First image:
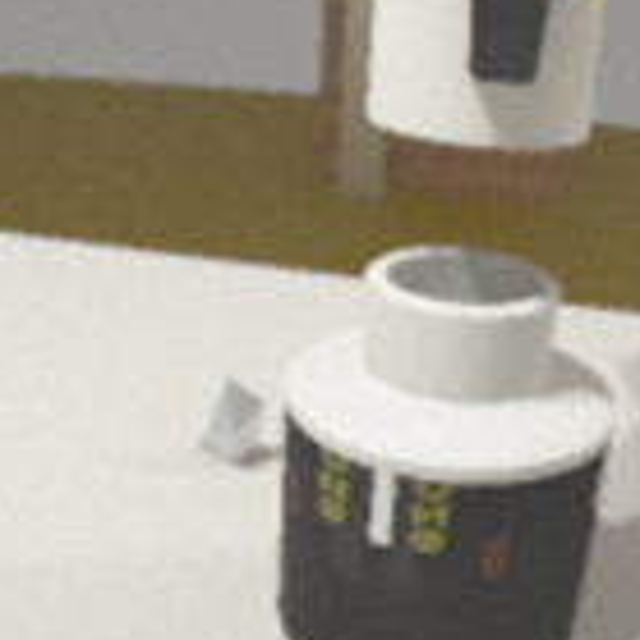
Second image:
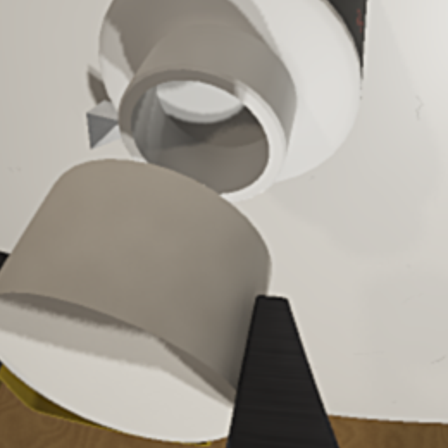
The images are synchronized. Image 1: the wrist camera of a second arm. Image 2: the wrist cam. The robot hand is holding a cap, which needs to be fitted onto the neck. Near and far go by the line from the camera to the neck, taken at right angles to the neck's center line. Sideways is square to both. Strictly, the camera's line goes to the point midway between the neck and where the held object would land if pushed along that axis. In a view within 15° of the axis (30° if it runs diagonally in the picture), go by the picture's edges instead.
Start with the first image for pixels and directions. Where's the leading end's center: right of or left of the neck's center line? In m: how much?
0.000 m
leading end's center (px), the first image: (478, 124)
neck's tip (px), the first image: (463, 277)
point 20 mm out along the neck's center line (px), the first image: (472, 184)
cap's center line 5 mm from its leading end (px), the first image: (480, 99)
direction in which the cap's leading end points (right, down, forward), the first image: [-0.05, 0.95, 0.32]
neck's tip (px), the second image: (198, 141)
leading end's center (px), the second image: (156, 247)
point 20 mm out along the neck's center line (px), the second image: (173, 202)
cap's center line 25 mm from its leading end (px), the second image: (114, 358)
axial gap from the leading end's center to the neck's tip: 0.032 m
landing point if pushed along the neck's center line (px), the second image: (199, 141)
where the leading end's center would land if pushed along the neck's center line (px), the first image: (464, 278)
